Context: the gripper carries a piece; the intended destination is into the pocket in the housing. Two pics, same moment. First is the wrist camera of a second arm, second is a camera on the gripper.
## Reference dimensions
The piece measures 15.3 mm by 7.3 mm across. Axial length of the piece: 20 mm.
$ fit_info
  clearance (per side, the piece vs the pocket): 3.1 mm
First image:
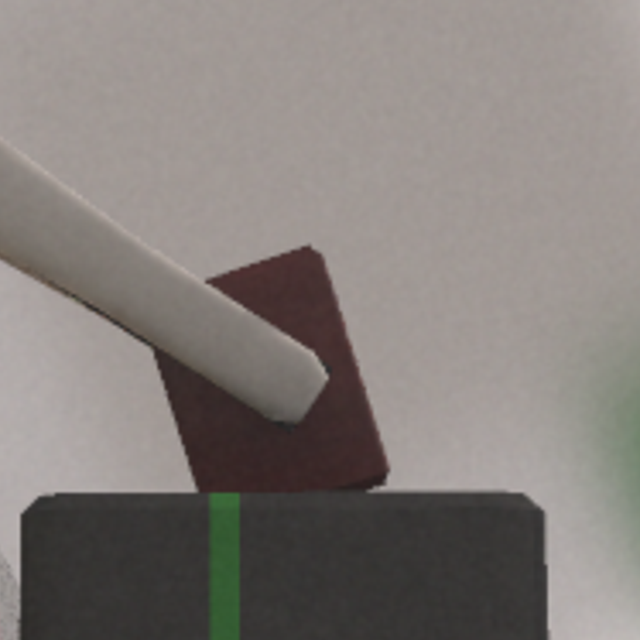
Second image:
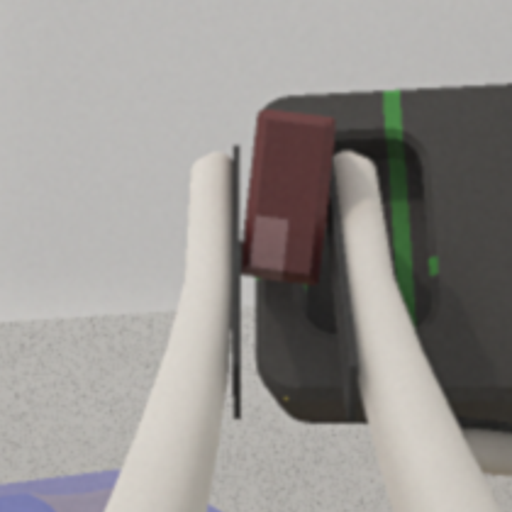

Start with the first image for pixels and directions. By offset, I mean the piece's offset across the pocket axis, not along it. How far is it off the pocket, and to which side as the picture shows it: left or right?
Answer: 2.4 mm to the right
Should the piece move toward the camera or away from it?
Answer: toward
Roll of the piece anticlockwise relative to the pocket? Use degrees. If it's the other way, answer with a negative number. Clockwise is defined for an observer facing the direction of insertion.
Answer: -8
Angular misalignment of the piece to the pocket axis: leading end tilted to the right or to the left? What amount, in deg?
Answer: 17° right
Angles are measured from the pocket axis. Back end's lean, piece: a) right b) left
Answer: b
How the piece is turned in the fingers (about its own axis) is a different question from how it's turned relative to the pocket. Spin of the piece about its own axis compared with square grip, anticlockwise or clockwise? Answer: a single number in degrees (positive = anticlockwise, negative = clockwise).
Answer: -7
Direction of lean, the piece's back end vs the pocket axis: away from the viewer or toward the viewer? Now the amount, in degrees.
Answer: 10° toward
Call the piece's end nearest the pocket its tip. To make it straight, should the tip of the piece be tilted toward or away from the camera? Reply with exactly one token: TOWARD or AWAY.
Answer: TOWARD
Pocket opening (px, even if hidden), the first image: (274, 528)
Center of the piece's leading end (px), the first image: (304, 507)
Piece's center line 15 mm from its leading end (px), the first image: (249, 334)
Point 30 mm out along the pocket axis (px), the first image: (271, 153)
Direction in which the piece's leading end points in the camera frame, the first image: [0.30, 0.95, 0.03]
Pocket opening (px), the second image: (362, 230)
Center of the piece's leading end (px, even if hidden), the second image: (280, 200)
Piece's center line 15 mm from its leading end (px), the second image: (286, 197)
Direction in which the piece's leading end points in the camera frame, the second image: [0.07, 0.19, 0.98]
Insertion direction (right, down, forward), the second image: [0.22, 0.47, 0.86]
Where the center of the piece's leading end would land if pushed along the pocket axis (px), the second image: (283, 208)
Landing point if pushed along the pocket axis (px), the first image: (304, 538)
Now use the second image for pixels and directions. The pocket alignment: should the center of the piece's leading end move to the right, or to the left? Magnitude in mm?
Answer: 7.4 mm right
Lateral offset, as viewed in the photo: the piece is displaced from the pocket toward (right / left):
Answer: Left
